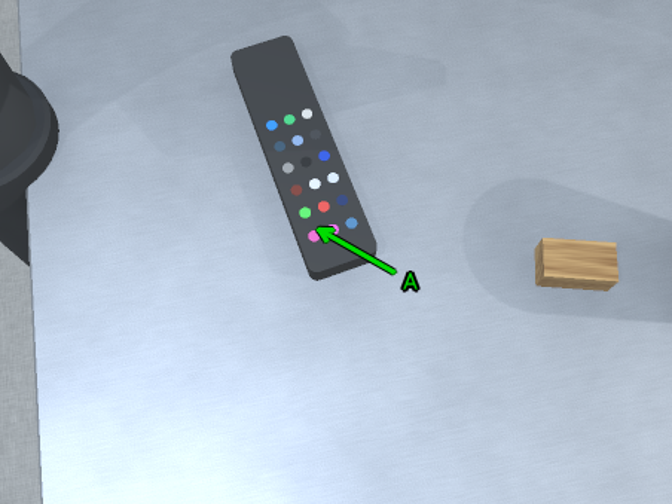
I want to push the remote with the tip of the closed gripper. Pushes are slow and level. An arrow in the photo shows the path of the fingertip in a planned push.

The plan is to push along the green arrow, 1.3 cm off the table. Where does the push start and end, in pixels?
From [393, 271] to [319, 229]

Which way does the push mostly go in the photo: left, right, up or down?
left

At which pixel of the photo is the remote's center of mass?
[300, 152]

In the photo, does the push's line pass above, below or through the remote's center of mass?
Below it

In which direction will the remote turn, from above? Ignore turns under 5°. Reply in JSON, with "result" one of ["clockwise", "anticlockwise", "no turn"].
{"result": "clockwise"}
